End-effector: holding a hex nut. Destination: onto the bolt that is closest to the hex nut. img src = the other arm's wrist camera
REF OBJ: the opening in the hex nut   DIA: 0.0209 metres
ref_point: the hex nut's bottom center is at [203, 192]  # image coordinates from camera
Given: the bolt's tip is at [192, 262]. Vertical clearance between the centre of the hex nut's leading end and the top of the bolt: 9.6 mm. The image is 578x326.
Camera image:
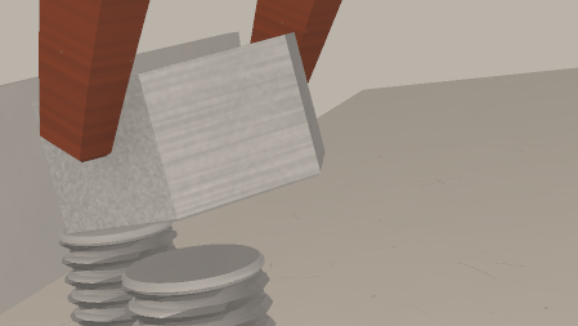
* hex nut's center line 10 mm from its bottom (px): [183, 118]
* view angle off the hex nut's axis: 82°
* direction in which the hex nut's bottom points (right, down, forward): [0.26, 0.96, 0.07]
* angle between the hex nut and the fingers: 32°
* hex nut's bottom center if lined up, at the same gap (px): [182, 192]
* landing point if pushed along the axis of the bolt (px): [213, 263]

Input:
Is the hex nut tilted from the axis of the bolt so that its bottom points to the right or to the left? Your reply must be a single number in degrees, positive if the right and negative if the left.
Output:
7

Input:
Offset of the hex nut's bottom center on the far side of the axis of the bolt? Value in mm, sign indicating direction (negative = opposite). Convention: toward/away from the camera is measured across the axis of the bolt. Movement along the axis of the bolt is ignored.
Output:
-2

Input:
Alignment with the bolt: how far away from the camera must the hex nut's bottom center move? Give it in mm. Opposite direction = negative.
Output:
2

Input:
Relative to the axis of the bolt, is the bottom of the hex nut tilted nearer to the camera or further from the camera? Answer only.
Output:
nearer

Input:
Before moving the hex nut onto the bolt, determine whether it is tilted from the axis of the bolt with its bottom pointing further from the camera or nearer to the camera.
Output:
nearer
